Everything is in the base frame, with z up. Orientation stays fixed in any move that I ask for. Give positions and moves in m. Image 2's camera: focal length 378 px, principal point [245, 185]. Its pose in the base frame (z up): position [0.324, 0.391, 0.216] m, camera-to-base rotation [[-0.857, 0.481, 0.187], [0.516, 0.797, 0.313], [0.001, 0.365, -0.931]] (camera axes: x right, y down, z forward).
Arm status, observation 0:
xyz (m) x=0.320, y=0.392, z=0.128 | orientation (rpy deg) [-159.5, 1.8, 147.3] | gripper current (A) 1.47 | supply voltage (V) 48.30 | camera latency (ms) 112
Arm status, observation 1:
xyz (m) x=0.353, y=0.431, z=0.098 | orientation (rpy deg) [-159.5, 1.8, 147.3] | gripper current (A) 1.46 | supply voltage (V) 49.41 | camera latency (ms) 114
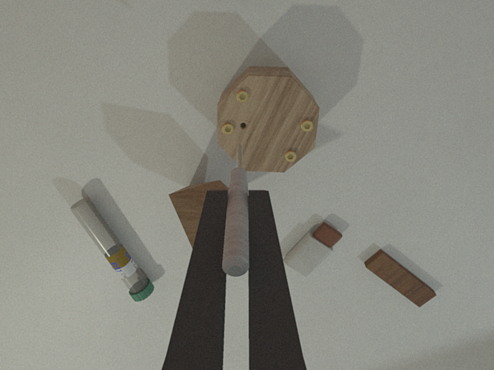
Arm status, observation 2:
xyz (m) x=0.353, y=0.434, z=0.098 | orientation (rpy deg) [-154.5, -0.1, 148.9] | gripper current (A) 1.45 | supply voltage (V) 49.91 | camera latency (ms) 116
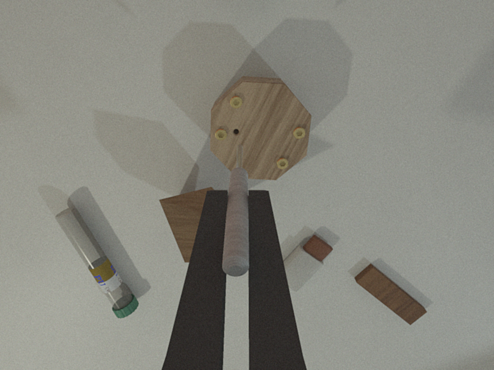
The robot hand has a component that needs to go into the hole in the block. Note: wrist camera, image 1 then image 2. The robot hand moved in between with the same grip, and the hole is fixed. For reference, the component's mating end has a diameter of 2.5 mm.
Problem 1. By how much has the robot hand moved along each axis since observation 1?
x=0.000, y=0.003, z=0.000
